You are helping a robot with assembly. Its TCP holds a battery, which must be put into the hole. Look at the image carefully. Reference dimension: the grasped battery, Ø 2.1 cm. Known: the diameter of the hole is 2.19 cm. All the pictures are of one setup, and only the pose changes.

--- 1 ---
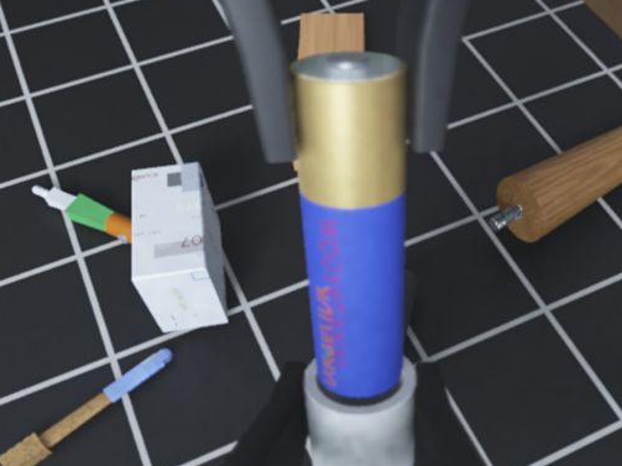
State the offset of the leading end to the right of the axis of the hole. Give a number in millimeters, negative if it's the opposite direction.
0.0

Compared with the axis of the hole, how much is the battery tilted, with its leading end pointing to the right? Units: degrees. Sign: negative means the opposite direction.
0

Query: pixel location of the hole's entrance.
(360, 376)

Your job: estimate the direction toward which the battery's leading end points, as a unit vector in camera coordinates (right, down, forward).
[0.00, 0.78, 0.63]

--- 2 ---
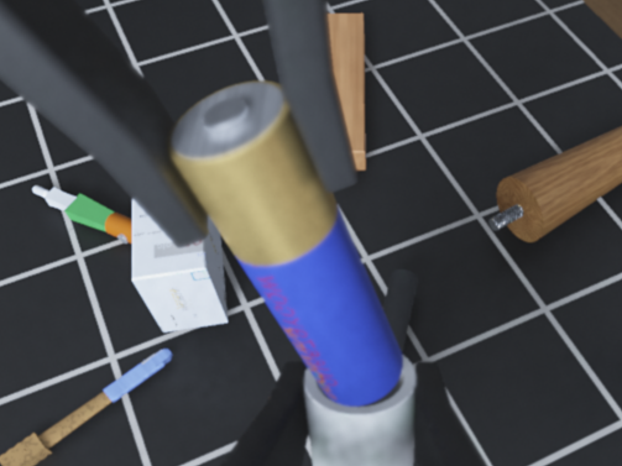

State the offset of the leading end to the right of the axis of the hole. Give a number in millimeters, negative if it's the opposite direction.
0.4

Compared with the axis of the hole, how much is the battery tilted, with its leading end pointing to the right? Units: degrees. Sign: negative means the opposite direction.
16

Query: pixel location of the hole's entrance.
(360, 376)

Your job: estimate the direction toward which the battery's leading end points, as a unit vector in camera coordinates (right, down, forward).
[0.27, 0.58, 0.77]

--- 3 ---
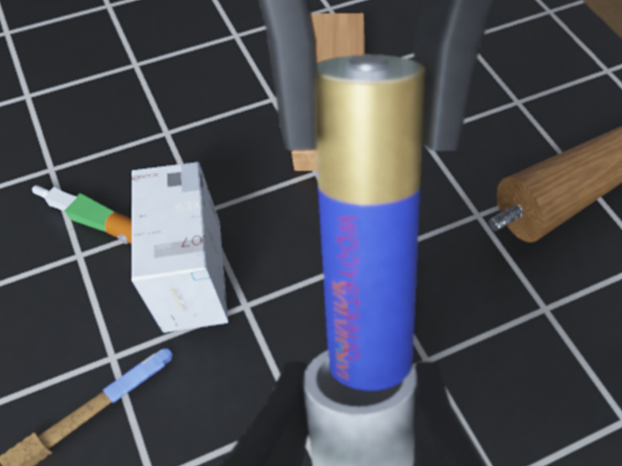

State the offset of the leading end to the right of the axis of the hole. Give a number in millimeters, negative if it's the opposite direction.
2.8

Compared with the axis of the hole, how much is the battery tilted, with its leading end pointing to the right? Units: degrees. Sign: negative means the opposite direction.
-1

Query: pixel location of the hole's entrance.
(360, 376)

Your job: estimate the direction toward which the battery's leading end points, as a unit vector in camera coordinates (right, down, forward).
[-0.01, 0.79, 0.61]

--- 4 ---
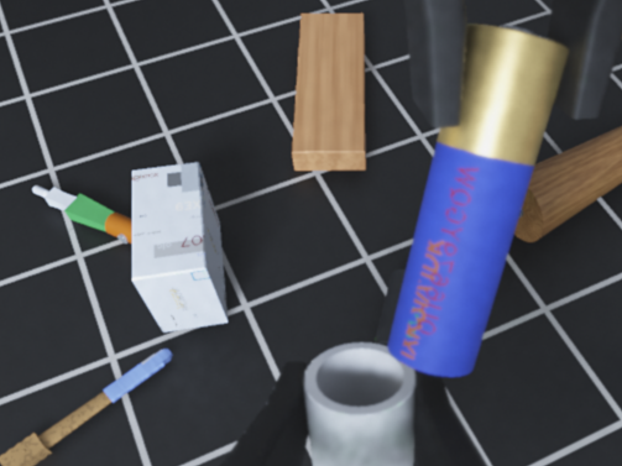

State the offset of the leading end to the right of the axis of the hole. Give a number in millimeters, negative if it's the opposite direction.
17.0

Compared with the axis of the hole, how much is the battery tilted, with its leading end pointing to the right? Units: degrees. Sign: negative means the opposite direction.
-12

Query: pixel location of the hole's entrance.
(360, 376)

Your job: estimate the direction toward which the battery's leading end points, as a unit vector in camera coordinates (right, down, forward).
[-0.22, 0.90, 0.37]
